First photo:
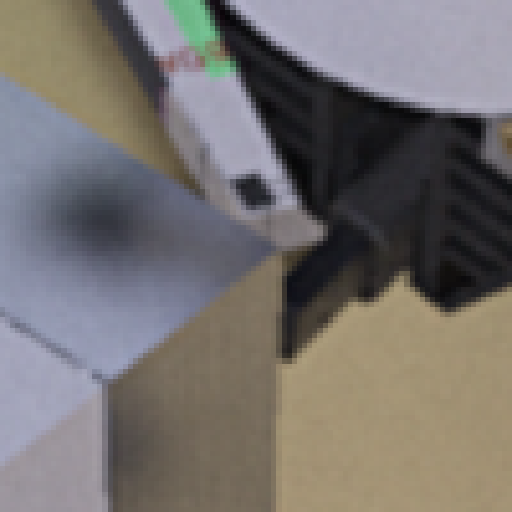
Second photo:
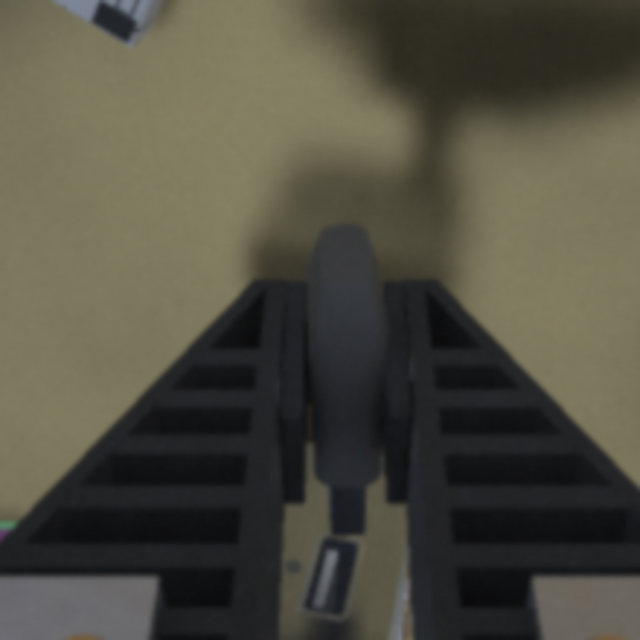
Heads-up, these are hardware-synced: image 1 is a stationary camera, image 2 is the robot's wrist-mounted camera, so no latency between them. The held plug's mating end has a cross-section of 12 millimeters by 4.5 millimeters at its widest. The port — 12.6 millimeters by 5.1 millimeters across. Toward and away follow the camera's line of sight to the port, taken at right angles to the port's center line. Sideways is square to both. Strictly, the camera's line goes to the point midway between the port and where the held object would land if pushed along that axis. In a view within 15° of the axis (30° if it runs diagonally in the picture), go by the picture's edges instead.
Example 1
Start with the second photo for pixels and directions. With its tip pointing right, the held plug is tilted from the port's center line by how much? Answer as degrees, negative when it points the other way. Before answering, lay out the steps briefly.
Tip at x=345, y=498
30 mm back along its center line: x=345, y=331
If it were straight, that would be at x=359, y=308
The difference has a component of 12.2 px left
At about 8.91 px/mm, that's 12.2 / 8.91 = 1.4 mm
Its back end leans asin(1.4 / 30) = 3° that way, so its tip points right
=> +3
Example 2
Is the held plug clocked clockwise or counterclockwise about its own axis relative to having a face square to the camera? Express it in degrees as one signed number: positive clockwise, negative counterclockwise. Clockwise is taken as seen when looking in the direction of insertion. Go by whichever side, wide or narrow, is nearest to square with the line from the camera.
-3
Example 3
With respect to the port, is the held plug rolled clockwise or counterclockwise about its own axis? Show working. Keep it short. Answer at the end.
Across its tip, its midline runs from x=328, y=499 to x=362, y=497
Matched to the port, that would run from x=328, y=495 to x=362, y=501
So it's rolled about 14° counterclockwise
=> counterclockwise
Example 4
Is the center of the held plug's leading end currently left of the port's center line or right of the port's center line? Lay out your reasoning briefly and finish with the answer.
Tip at x=345, y=498, port at x=332, y=575
Gap along the axis ≈ 9.7 mm
Pushed straight in, it lands at x=341, y=549
Its miss has a component of 7.3 px right
Scale that way ≈ 7.45 px/mm
Offset = 7.3 / 7.45 = 1.0 mm
=> right
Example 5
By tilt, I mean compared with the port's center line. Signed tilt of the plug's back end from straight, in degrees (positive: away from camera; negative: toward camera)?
-8°
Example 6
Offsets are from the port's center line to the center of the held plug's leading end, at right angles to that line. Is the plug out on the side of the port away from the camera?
Yes
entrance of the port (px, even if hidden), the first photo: x=216, y=343
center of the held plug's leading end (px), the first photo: x=279, y=327
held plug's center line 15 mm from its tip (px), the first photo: x=367, y=240
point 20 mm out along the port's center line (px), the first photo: x=341, y=246
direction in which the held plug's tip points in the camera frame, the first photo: [-0.57, 0.60, -0.56]
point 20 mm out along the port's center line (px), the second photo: x=340, y=463
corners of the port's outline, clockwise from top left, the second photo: x=323, y=536, x=360, y=543, x=342, y=616, x=302, y=609
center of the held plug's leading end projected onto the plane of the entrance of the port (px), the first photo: x=218, y=375
